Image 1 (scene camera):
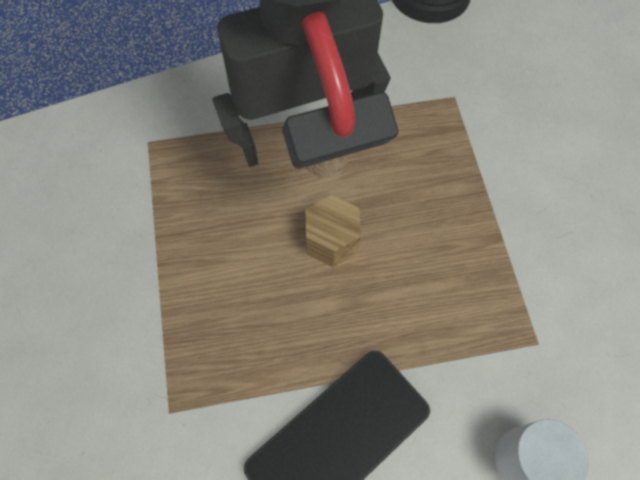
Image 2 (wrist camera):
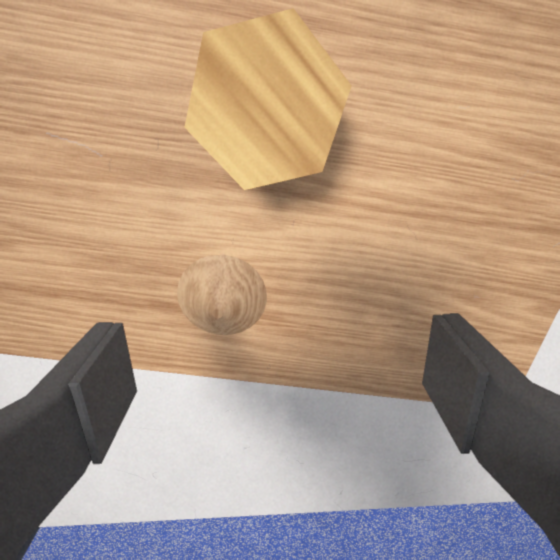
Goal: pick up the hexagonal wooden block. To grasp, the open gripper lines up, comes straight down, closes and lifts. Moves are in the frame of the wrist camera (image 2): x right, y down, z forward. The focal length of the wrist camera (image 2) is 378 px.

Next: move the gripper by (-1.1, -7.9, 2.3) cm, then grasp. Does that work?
Yes.
